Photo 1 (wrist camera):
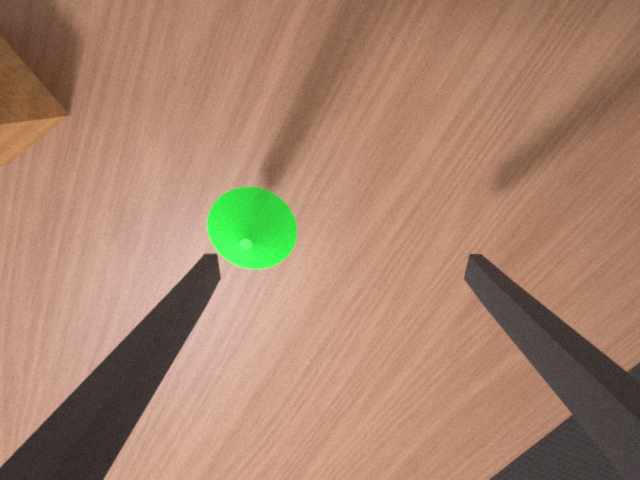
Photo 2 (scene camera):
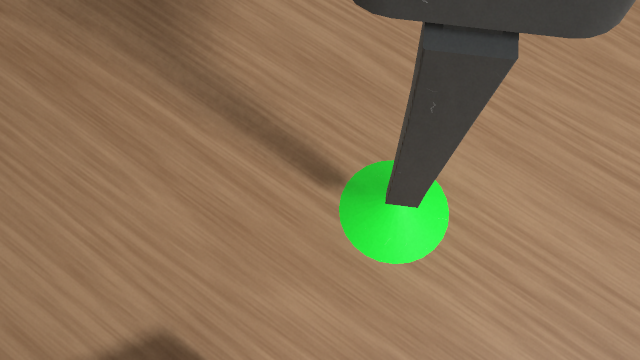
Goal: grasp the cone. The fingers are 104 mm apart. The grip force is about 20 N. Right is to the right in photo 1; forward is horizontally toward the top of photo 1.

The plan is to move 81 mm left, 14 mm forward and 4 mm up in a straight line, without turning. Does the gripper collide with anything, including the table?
No.
